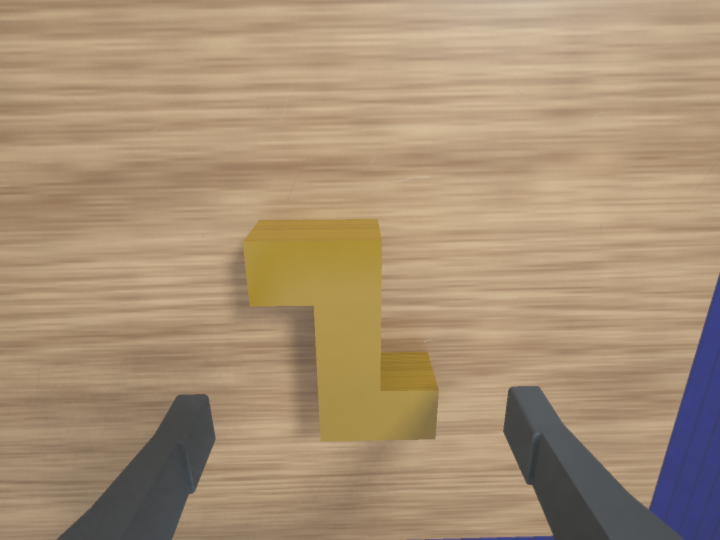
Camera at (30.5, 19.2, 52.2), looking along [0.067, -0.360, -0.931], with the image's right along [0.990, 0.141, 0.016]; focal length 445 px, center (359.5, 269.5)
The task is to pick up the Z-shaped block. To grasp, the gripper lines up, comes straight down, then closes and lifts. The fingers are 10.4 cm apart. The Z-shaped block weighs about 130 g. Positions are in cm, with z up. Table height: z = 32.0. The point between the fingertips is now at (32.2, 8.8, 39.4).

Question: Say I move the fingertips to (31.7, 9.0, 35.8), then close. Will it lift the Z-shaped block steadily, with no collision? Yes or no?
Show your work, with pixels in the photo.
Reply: Open fingertips: (225, 356) and (468, 350)
Their height above the table: 3.8 cm
Way in: clear.
Between the pads: nothing. They close 0.5 cm short of it.
Answer: No

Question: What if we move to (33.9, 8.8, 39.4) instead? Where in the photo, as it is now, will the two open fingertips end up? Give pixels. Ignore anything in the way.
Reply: (261, 422) and (551, 415)

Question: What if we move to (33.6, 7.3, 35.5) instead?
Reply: (267, 390) and (497, 384)
